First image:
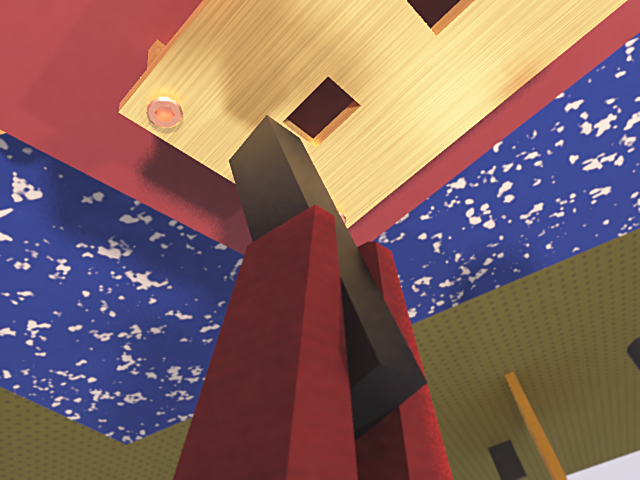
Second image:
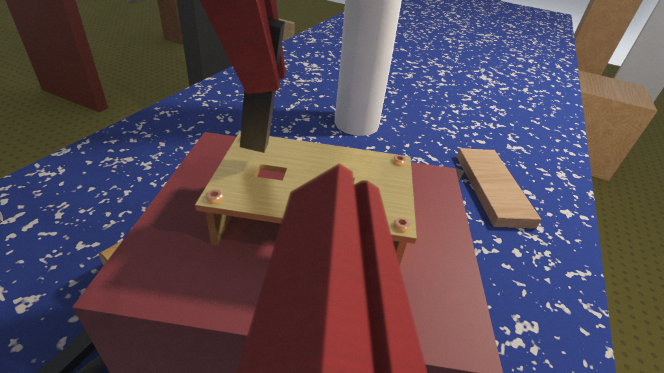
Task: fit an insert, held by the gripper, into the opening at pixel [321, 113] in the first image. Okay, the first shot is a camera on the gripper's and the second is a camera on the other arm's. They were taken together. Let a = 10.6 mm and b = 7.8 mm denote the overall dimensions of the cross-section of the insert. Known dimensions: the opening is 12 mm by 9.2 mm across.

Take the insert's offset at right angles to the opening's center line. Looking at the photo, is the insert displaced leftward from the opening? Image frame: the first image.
Yes
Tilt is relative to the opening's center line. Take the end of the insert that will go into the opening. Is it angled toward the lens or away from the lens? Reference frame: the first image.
Away from the lens
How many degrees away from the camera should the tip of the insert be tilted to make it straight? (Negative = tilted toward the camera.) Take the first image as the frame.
-4°
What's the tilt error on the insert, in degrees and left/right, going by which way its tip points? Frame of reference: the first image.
6° left
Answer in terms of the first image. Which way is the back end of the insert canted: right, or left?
It's canted right.
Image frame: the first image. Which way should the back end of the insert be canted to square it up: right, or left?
It should be canted left.
